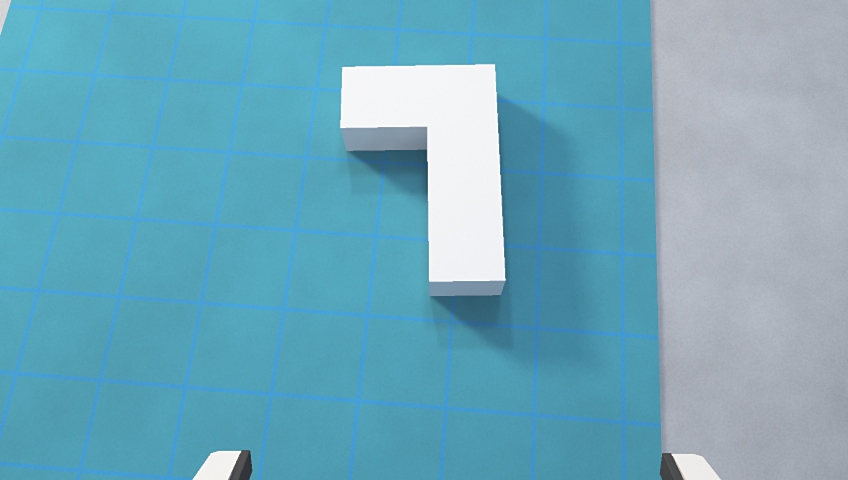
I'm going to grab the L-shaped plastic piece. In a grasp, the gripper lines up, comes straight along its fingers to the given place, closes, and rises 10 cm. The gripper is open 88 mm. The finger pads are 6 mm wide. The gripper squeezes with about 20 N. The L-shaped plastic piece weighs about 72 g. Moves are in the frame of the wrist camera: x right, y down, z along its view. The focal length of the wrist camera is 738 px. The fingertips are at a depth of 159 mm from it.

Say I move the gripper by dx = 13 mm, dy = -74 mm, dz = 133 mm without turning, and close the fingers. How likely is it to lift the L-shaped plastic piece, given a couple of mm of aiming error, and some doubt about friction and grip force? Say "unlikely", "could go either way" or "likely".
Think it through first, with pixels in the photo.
Open fingertips: (363, 174) and (586, 174)
Their height above the table: 24 mm
Way in: clear.
Between the pads: nothing. They close 1 mm short of it.
Answer: unlikely

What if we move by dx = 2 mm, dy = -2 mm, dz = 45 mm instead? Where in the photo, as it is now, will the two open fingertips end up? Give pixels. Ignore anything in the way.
(297, 403) and (616, 405)

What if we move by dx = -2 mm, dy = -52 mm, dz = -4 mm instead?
(239, 221) and (657, 221)
